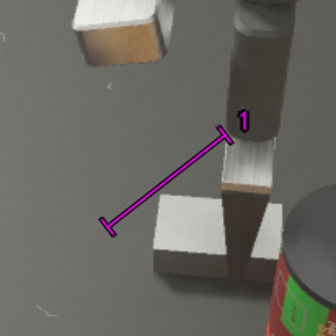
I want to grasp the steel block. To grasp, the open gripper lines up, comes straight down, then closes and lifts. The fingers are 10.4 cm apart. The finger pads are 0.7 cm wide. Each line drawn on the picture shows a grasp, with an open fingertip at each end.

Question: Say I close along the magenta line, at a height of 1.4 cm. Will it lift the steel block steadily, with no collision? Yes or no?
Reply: No
